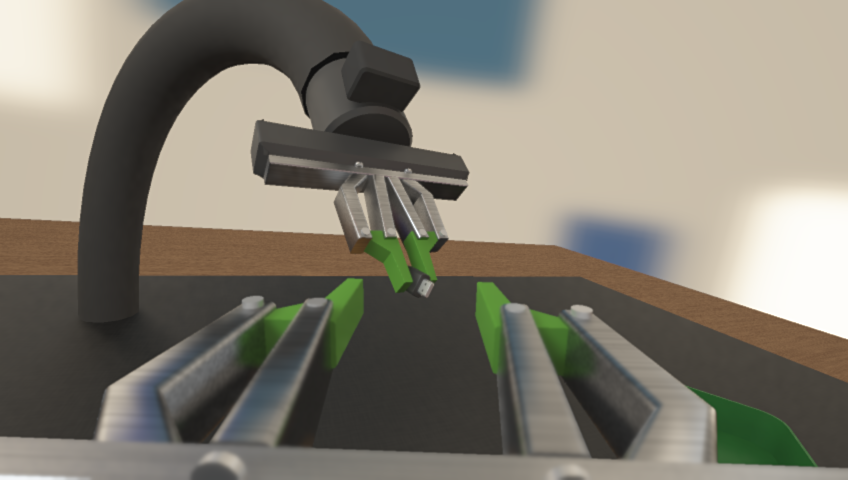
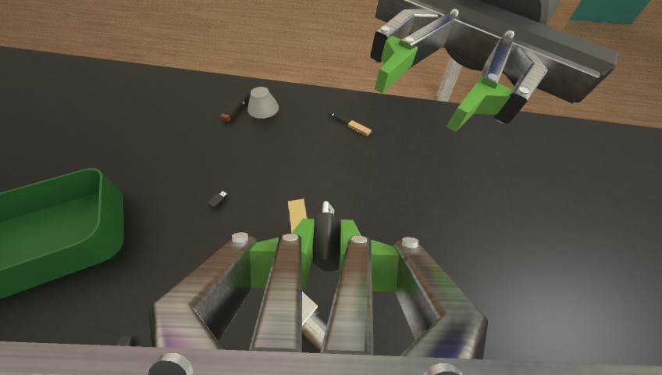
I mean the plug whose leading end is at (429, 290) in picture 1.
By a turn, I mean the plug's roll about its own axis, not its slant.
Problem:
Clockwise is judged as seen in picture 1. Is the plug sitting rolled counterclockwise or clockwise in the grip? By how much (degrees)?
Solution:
clockwise, 24°
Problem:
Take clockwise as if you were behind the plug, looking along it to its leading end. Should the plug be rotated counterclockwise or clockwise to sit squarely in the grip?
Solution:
clockwise
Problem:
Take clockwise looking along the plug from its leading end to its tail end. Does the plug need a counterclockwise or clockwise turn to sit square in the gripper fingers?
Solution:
counterclockwise
